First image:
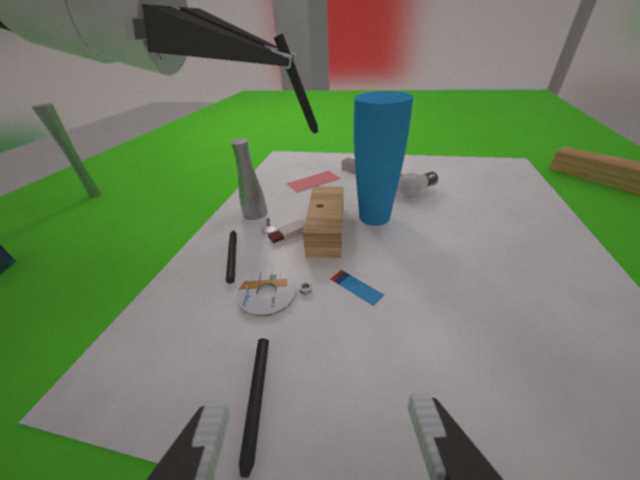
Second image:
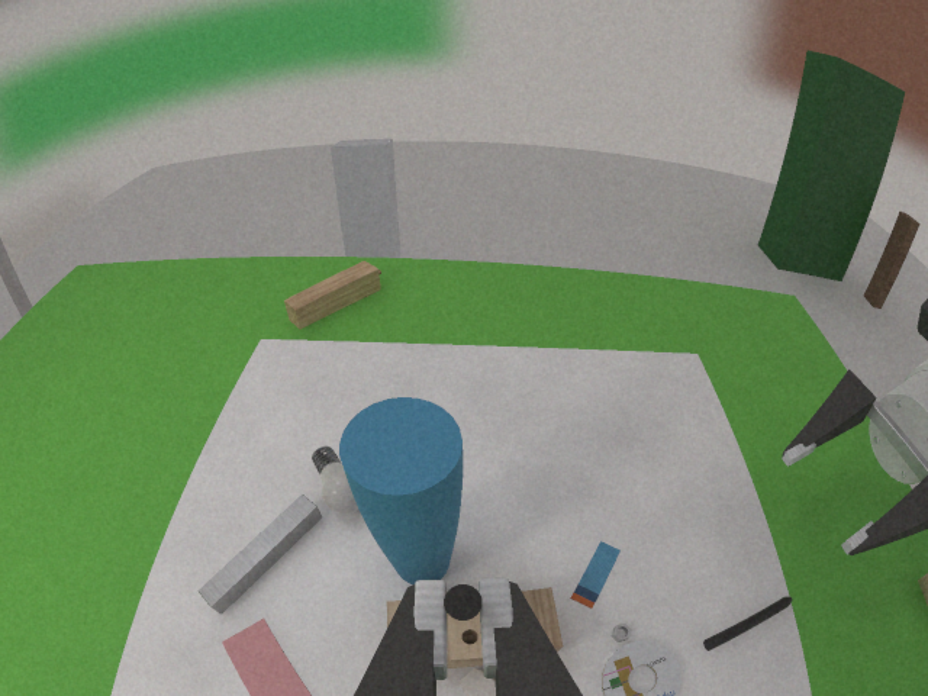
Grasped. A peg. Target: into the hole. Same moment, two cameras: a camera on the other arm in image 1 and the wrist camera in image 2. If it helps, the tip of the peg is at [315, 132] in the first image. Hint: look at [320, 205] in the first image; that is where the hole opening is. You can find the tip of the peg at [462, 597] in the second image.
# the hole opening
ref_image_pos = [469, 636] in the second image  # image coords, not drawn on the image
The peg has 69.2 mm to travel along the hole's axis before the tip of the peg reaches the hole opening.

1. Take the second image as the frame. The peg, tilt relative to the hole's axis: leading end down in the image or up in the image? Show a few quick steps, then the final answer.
Leading end at [462, 597]
50 mm back along its center line: [462, 600]
If it were straight, that would be at [463, 539]
The difference has a component of 56.8 px down in the image
At about 3.53 px/mm, that's 56.8 / 3.53 = 16.1 mm
Its top leans asin(16.1 / 50) = 19° that way, so its leading end points up in the image
=> up
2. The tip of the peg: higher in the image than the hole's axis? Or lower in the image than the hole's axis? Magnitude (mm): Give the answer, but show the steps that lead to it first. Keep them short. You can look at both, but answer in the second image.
Leading end at [462, 597], hole at [469, 636]
Gap along the axis ≈ 69.2 mm
Pushed straight in, it lands at [462, 637]
Its miss has a component of 0.8 px down in the image
Scale that way ≈ 1.87 px/mm
Offset = 0.8 / 1.87 = 0.4 mm
=> 0.4 mm lower
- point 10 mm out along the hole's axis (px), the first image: [319, 196]
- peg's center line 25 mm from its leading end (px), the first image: [304, 102]
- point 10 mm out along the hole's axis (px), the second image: [470, 632]
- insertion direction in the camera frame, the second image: [0.00, 0.75, 0.66]
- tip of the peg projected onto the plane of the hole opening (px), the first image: [320, 203]
